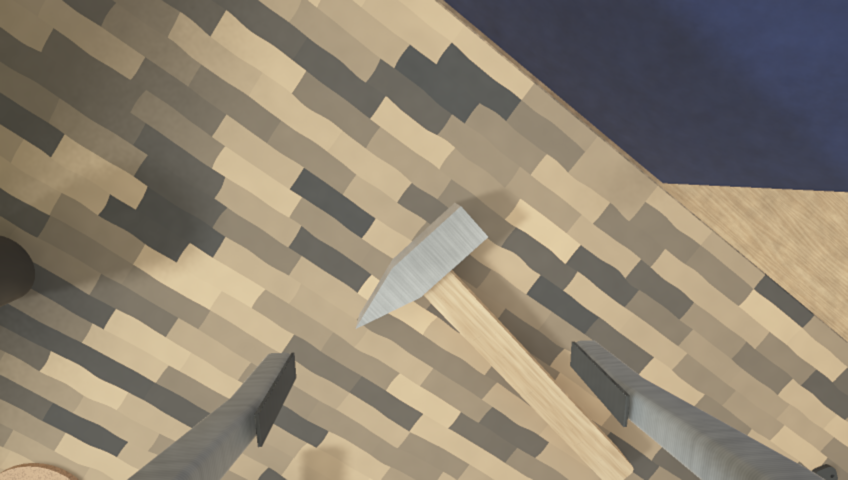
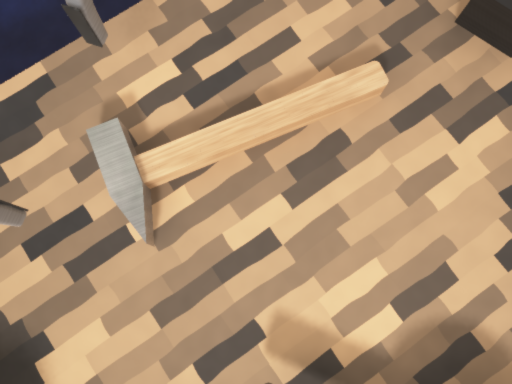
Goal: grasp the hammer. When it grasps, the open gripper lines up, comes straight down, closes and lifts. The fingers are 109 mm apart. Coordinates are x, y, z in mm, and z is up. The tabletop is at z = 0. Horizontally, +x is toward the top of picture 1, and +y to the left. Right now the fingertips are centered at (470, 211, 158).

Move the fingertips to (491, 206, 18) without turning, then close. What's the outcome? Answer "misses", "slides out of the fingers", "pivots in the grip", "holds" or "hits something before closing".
pivots in the grip

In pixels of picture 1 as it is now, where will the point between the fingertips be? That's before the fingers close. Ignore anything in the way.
(426, 240)

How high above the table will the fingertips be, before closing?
18 mm
